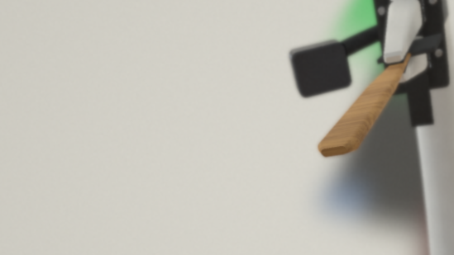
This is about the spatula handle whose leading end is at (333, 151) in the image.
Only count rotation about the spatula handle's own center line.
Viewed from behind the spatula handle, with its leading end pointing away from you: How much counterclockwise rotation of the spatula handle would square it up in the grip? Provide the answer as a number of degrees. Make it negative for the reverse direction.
3.7
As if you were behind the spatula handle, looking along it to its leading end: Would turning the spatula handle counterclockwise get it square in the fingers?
Yes
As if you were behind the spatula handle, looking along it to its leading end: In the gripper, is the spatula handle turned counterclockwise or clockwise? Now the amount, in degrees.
Clockwise, 3.7 degrees
